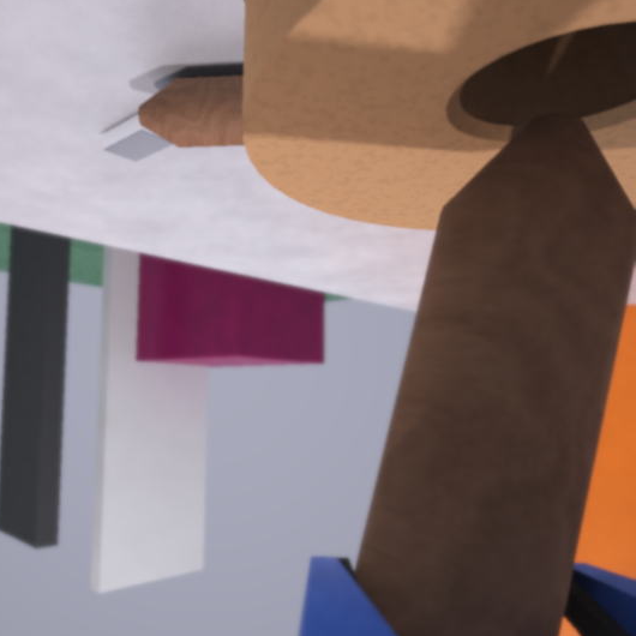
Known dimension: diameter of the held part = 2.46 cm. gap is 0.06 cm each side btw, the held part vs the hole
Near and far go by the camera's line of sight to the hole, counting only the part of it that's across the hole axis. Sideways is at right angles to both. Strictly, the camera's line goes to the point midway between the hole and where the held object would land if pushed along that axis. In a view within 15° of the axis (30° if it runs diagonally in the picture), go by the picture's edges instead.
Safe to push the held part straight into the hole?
No. Tilt the held part's rear end 10.9° to the right and 8.8° further from the camera, pivoting on its leading end. Shift the held part 1.5 mm to the right and 7.7 mm nearer to the camera. Then push it straight in.
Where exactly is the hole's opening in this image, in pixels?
(568, 92)
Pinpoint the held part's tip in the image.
(555, 127)
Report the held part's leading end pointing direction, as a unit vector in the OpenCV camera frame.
[0.26, -0.96, 0.10]
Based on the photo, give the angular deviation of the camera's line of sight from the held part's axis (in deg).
59.4°
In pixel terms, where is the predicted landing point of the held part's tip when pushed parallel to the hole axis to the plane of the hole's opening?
(555, 120)
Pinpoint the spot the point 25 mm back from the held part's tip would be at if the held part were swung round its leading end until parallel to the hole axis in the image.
(558, 302)
